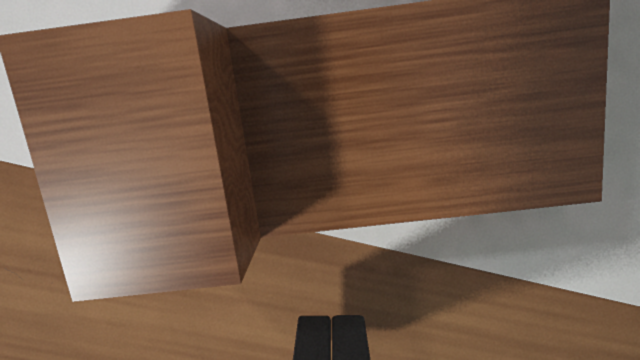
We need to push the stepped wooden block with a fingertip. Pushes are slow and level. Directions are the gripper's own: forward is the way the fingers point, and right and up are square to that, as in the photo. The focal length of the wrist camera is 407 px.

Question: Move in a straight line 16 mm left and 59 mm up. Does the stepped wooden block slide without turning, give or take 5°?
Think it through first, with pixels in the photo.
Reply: The push goes from [331, 347] to [258, 120].
In the photo, it goes mostly up.
The center of mass is at [302, 130].
The push's line passes left of the center of mass.
Pushing up, left of the center of mass, turns it clockwise.
Answer: No
